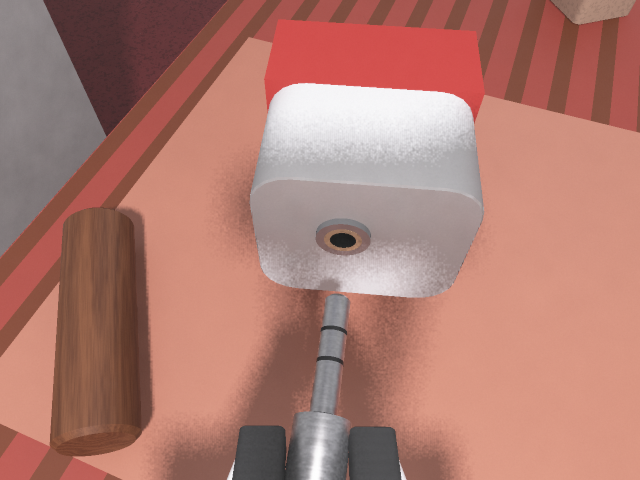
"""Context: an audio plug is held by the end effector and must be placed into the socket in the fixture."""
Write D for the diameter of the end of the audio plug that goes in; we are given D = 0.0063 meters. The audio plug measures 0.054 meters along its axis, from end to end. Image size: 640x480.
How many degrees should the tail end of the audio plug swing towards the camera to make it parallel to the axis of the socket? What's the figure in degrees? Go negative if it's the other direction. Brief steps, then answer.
If it were straight, the audio plug would be seen about 62° from end-on
It's seen about 64° from end-on
Its tail end leans 64 - 62 = 2° away from the camera, so its tip points towards the camera
Answer: 2
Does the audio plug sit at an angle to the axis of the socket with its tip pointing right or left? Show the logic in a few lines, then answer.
Tip at (338, 297)
30 mm back along its center line: (322, 420)
If it were straight, that would be at (328, 419)
The difference has a component of 6.2 px left
At about 4.58 px/mm, that's 6.2 / 4.58 = 1.4 mm
Its tail end leans asin(1.4 / 30) = 3° that way, so its tip points right
Answer: right
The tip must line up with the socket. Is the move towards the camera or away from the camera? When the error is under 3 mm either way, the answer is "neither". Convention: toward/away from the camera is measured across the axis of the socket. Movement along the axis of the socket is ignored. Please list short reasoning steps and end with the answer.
Tip at (338, 297), socket at (342, 240)
Gap along the axis ≈ 16.8 mm
Pushed straight in, it lands at (342, 242)
Its miss has a component of 2.0 px away from the camera
Scale that way ≈ 2.09 px/mm
Offset = 2.0 / 2.09 = 1.0 mm
Answer: neither
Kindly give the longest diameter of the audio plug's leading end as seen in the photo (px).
18 px
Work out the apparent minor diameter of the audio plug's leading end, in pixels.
8 px
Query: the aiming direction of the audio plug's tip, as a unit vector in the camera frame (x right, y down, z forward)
[0.13, -0.83, 0.54]
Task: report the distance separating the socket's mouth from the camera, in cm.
13.6 cm
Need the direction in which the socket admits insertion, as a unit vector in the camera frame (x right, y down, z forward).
[0.09, -0.82, 0.56]
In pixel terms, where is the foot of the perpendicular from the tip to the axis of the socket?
(338, 295)
